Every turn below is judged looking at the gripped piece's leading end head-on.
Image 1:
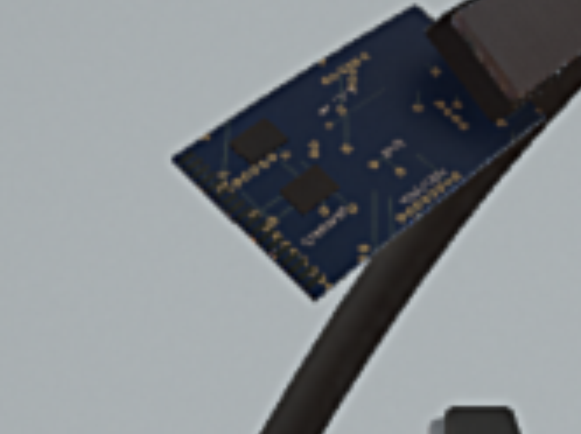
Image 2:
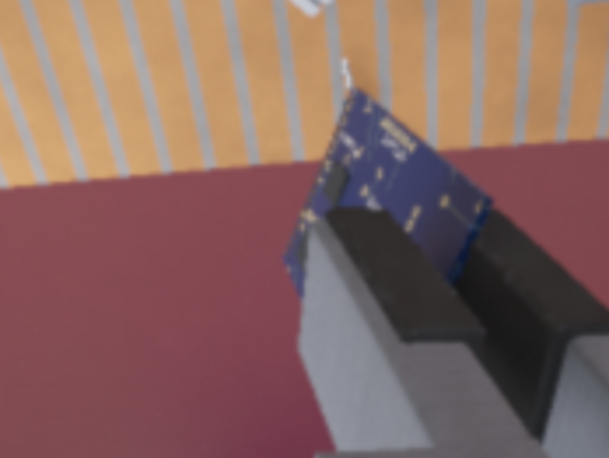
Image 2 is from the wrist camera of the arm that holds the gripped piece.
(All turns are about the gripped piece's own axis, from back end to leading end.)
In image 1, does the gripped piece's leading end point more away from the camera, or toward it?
toward
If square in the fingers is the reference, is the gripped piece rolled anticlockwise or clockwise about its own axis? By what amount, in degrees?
anticlockwise, 18.2°
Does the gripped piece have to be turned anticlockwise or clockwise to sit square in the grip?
clockwise
